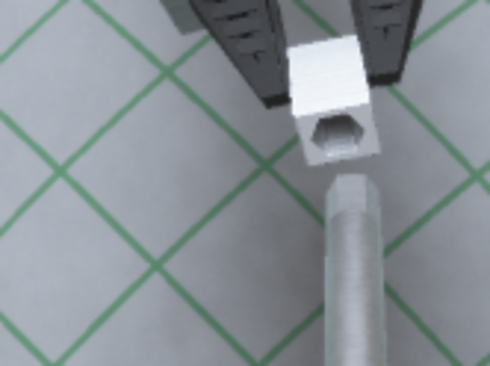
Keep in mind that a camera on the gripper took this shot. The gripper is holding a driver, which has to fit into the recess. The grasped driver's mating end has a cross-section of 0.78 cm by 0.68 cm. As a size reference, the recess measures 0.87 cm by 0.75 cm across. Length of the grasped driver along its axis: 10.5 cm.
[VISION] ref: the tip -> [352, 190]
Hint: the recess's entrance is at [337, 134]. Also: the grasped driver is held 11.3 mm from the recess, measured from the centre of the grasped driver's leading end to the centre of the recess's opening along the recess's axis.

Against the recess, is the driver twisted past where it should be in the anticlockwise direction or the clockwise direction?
clockwise

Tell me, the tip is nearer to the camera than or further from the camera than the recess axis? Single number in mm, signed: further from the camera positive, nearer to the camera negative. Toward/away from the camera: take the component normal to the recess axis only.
3.4
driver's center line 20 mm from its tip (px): [354, 275]
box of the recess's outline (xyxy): [311, 113, 364, 155]
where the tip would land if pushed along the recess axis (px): [346, 151]
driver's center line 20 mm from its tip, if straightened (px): [364, 273]
